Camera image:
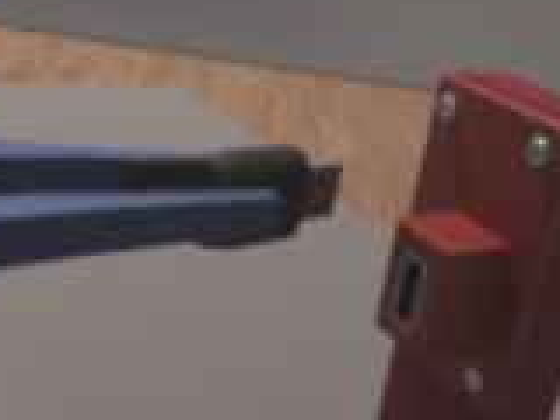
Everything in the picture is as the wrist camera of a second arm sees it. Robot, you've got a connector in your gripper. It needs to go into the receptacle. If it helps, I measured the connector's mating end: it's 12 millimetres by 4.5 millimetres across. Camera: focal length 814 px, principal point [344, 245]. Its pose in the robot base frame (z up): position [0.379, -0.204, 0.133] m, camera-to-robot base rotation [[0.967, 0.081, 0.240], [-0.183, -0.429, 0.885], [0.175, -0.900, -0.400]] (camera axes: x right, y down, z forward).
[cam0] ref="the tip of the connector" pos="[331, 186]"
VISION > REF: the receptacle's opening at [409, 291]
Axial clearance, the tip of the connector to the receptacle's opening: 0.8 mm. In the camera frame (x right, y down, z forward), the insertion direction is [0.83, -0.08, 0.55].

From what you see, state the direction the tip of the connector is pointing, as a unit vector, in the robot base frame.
[0.82, 0.58, -0.04]
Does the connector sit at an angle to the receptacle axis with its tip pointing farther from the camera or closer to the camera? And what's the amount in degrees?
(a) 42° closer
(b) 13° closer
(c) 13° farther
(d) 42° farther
c
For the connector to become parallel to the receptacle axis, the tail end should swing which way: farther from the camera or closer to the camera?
farther
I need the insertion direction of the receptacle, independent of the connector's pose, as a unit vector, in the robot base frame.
[0.93, 0.37, 0.00]
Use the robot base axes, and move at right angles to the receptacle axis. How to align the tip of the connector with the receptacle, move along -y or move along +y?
-y
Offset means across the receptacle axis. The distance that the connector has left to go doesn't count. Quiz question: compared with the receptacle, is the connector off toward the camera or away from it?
Away from it
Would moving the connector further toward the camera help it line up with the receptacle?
Yes
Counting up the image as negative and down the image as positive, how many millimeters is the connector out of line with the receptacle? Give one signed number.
-22.1 mm
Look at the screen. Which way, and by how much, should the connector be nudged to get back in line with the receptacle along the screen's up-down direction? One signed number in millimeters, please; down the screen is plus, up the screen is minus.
+22.1 mm
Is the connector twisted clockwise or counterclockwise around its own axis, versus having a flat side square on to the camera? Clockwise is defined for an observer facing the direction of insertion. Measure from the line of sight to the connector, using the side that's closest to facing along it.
clockwise
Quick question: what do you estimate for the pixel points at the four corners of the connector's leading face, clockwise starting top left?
[329, 155], [344, 162], [333, 216], [318, 208]
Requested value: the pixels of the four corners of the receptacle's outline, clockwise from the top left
[407, 254], [424, 267], [410, 327], [394, 313]
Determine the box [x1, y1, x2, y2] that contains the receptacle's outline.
[394, 254, 424, 327]
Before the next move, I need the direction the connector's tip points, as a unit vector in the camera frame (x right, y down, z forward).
[0.68, -0.15, 0.72]
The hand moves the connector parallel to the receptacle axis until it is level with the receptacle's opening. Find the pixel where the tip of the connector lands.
[334, 186]
